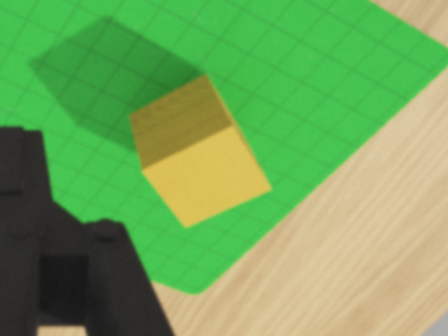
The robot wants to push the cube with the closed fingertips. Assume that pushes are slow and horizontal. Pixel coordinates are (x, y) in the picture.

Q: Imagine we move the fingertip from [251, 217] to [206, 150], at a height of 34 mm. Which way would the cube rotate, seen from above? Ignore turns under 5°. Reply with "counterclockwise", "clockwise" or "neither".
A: counterclockwise
